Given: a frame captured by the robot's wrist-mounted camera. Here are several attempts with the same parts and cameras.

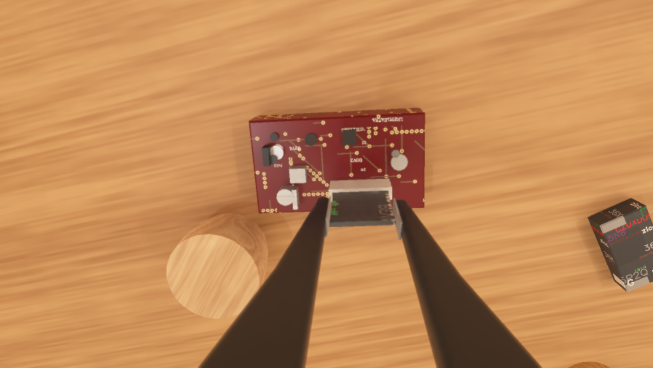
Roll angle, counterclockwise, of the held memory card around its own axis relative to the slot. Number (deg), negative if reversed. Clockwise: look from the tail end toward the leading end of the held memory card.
0.0
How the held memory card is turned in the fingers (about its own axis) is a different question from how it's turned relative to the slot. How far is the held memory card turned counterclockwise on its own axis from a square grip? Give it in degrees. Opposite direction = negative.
4.3
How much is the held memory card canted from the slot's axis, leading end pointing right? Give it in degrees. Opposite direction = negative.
0.0

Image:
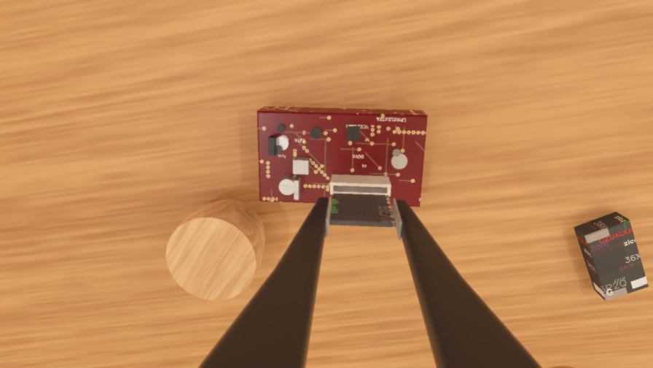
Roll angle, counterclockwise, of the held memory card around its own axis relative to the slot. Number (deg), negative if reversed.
0.0
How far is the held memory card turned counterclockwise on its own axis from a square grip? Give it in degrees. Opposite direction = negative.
0.0
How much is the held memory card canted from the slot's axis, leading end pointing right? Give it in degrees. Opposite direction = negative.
0.0
